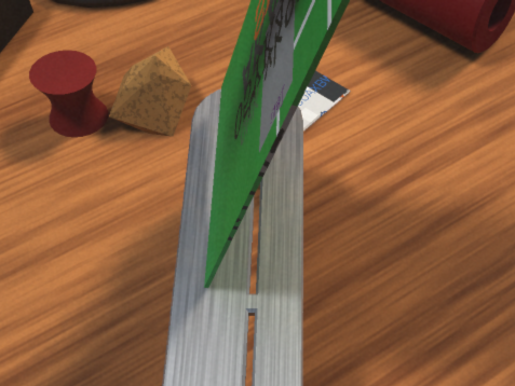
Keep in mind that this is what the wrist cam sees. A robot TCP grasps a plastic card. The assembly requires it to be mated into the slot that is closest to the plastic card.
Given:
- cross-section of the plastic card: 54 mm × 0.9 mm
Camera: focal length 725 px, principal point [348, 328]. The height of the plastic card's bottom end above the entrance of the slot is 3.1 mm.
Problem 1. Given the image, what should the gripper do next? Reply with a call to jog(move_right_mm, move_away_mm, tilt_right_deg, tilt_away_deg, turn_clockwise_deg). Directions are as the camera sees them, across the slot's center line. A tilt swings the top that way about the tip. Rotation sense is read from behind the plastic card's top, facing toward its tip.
jog(8.9, -1.7, -18, 9, 0)
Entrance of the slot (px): [256, 192]
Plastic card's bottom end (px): [215, 180]
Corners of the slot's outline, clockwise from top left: [257, 110], [263, 110], [255, 288], [249, 288]
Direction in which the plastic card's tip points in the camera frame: [-0.38, 0.39, 0.84]
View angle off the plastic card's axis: 37°
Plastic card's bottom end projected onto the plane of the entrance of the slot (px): [216, 190]
